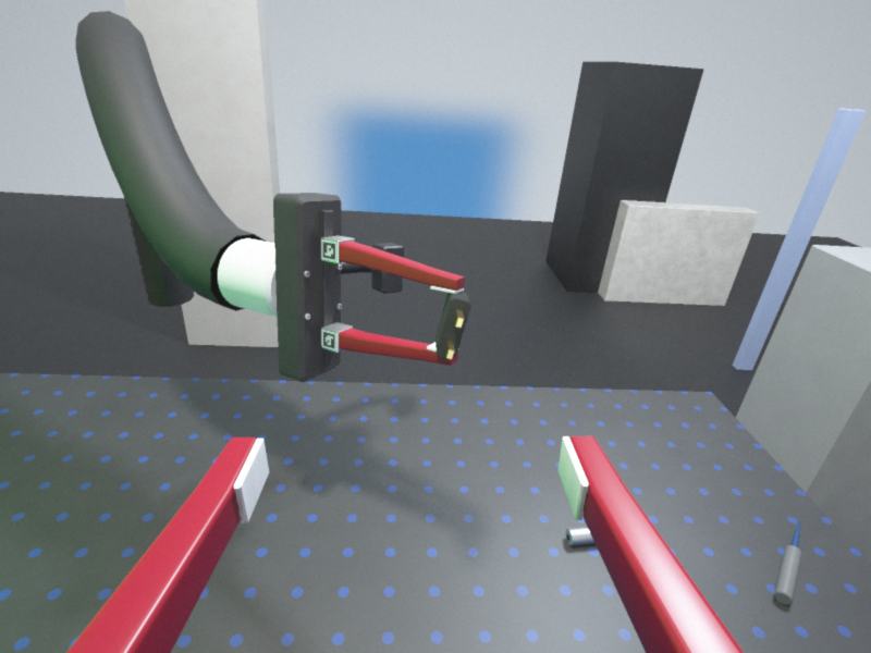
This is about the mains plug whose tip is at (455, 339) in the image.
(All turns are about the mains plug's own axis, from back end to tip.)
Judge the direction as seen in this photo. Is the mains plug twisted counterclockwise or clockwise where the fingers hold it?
clockwise
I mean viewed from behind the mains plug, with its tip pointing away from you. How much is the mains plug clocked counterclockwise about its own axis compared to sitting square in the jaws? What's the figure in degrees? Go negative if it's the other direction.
+11
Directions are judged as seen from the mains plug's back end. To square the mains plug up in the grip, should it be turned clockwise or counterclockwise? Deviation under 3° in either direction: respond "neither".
clockwise
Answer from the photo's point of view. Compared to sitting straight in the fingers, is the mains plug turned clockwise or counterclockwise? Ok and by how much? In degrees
clockwise, 11°
